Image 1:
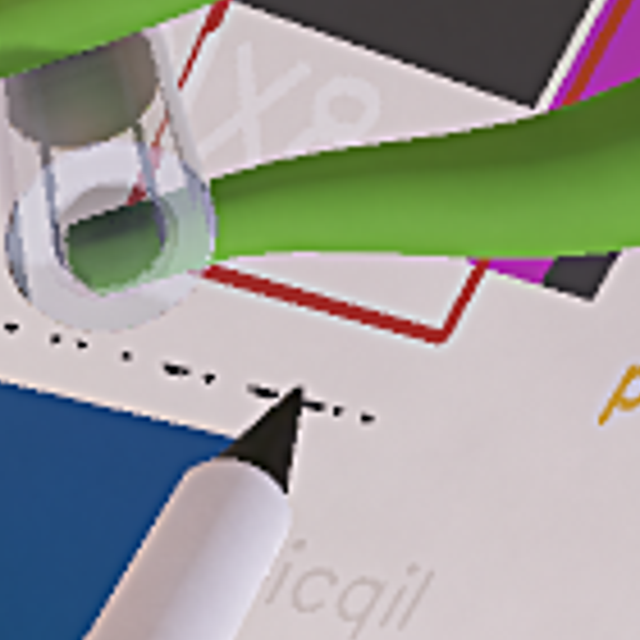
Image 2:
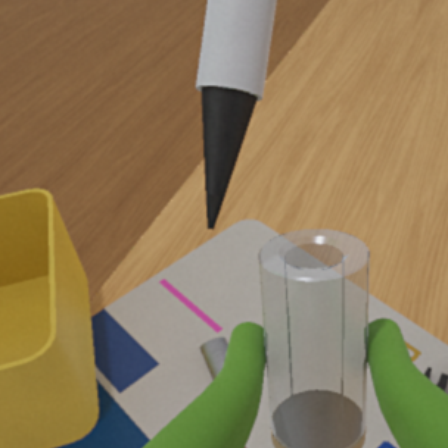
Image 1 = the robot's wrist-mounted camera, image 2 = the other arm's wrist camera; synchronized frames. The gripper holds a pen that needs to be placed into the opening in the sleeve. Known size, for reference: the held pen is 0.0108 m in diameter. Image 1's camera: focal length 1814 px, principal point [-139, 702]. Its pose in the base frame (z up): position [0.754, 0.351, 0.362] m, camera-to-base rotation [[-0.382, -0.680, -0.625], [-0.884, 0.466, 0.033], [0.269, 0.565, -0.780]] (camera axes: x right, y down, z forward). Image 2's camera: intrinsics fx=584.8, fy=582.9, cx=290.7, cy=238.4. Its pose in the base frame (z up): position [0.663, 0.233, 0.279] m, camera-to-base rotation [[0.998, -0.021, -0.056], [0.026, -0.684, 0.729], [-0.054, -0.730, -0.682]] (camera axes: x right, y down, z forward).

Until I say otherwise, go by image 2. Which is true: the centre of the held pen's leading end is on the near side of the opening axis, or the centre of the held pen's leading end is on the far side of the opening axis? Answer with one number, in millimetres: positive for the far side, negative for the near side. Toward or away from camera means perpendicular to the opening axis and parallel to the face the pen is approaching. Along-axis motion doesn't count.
-11.5
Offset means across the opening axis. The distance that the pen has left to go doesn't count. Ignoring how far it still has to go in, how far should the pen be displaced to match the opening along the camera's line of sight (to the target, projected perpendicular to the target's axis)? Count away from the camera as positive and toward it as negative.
+11.5 mm
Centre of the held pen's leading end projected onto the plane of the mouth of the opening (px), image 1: [280, 331]
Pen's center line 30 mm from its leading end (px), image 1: [206, 556]
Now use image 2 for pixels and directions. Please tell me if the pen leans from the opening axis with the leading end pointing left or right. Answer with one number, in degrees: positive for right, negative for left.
-12
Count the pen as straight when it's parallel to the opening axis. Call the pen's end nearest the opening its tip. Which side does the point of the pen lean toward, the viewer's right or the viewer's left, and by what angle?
The viewer's left, 12°
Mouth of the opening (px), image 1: [110, 241]
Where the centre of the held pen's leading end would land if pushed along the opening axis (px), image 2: [217, 288]
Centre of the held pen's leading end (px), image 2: [210, 229]
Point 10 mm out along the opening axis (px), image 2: [312, 203]
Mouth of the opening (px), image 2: [313, 251]
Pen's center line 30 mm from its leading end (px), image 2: [236, 45]
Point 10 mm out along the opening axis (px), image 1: [120, 292]
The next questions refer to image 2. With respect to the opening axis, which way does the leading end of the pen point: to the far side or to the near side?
Near side
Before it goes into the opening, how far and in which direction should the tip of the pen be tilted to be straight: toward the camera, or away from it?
23° away from the camera
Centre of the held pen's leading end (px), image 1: [299, 390]
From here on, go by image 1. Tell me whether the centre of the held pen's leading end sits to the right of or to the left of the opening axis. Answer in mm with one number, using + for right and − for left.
14.1
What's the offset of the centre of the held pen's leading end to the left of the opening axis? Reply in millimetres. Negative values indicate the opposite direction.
-14.1
